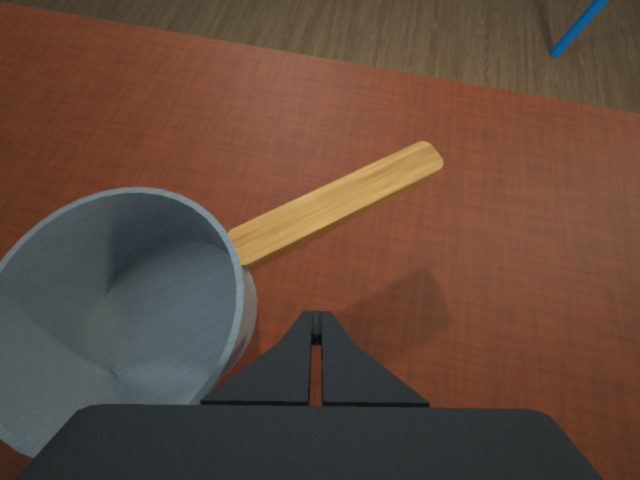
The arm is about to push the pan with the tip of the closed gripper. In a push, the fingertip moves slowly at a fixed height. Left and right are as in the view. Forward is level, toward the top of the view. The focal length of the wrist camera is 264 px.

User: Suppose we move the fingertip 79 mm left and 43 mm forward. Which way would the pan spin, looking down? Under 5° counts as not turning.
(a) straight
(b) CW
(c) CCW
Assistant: c

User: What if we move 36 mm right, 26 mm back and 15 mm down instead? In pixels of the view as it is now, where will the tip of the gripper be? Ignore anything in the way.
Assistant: (382, 366)

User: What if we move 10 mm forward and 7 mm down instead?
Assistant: (316, 297)

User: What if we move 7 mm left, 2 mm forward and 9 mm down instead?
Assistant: (303, 312)

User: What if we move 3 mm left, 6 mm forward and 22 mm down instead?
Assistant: (312, 305)
